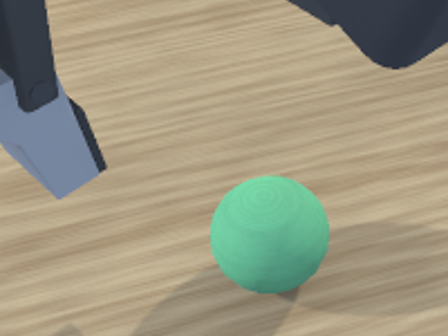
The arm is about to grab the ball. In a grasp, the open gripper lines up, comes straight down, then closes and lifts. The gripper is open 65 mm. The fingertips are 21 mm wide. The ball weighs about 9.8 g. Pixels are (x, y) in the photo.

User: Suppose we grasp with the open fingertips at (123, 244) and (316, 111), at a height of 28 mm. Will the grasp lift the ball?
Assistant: No.
